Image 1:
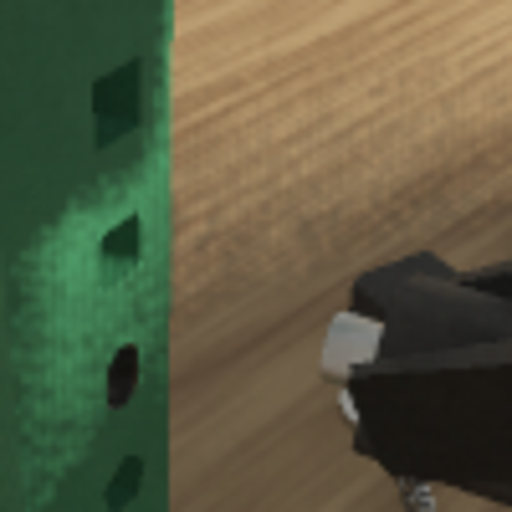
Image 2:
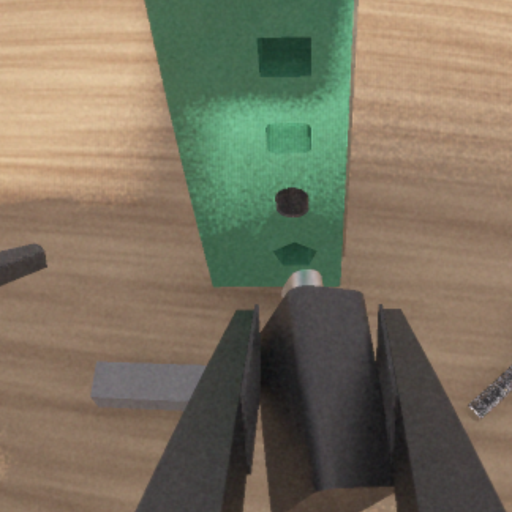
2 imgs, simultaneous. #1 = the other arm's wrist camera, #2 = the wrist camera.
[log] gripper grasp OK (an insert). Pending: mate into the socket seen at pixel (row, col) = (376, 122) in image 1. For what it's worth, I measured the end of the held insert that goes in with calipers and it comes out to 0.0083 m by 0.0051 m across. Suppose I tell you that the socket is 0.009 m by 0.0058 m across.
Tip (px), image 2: (301, 283)
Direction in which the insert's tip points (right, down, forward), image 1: [-0.88, -0.34, 0.33]
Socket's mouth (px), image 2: (292, 203)
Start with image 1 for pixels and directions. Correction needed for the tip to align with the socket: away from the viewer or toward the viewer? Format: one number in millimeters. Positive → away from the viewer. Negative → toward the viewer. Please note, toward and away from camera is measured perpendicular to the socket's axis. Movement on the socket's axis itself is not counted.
9.0
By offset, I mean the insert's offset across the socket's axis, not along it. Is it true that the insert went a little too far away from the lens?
No
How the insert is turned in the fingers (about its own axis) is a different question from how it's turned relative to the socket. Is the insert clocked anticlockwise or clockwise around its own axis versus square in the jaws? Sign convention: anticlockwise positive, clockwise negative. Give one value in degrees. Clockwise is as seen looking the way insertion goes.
-23
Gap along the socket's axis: 28.2 mm
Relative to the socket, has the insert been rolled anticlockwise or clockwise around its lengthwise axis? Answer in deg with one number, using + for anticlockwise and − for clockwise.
-23
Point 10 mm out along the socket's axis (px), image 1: (185, 406)
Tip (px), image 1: (330, 345)
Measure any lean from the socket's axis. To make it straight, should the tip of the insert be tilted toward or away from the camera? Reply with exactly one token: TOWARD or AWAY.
AWAY
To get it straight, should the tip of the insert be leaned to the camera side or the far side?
Lean it 5° to the far side.
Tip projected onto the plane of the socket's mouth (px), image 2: (303, 148)
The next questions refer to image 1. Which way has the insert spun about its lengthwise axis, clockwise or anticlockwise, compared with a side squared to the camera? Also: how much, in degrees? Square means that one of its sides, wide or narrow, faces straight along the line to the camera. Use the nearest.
Can't tell exactly from this view: probably between 1 degree clockwise and 32 degrees anticlockwise. I'd look again from closer, or from another side.
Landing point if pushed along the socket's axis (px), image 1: (132, 262)
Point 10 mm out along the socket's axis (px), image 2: (291, 244)
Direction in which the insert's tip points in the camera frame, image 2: [-0.13, -0.87, 0.47]
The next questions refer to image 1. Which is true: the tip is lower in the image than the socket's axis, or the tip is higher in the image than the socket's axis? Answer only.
Higher
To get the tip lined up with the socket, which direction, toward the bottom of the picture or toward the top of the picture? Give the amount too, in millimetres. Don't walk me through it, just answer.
Down, 13.6 mm
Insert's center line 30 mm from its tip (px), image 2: (326, 468)
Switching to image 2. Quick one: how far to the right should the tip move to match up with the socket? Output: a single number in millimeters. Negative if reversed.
-1.8
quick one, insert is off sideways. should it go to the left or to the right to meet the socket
to the left
